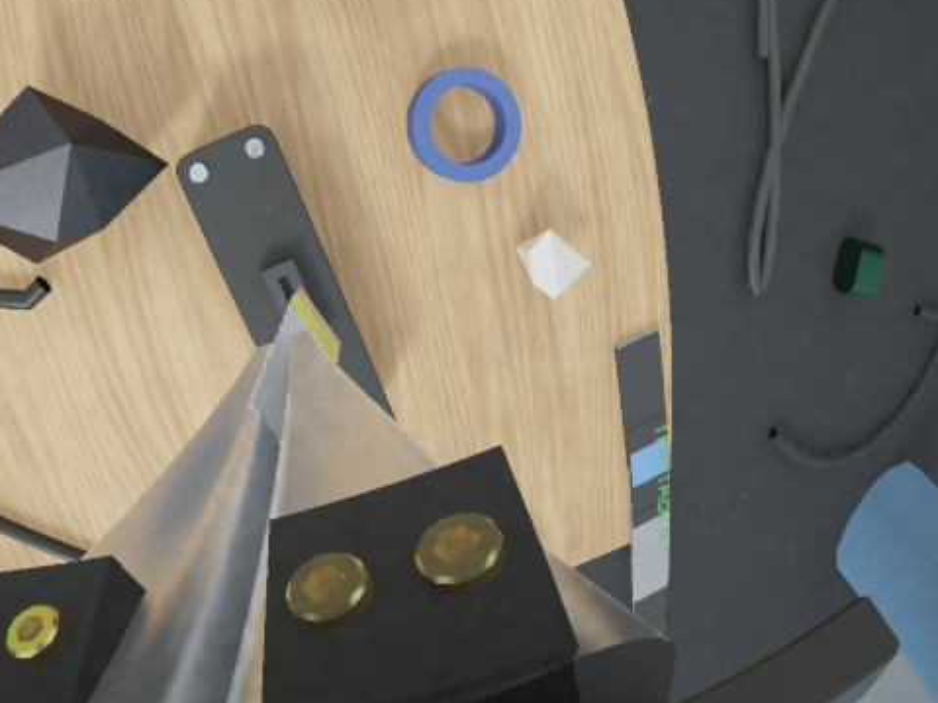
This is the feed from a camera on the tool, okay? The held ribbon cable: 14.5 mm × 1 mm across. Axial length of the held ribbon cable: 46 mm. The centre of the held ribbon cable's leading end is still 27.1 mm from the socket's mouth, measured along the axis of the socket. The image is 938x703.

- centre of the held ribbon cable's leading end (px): (318, 315)
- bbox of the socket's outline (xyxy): [278, 276, 311, 334]
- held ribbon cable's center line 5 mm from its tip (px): (315, 325)
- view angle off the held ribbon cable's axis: 23 deg
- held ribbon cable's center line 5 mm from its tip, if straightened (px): (320, 323)
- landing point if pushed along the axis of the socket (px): (309, 281)
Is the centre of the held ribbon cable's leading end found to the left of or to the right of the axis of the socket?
right
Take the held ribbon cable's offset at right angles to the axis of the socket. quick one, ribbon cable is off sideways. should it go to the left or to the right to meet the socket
to the left
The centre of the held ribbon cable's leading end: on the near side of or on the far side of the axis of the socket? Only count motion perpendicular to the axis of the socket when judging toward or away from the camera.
near side
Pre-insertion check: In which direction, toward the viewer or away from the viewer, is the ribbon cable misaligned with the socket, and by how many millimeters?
Toward the viewer, 5.4 mm
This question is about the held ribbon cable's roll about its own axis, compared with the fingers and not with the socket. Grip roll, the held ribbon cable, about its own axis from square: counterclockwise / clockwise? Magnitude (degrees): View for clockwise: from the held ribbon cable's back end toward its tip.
12 deg counterclockwise
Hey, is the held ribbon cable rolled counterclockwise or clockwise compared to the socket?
counterclockwise
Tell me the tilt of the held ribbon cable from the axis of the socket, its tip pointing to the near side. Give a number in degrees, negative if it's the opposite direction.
2
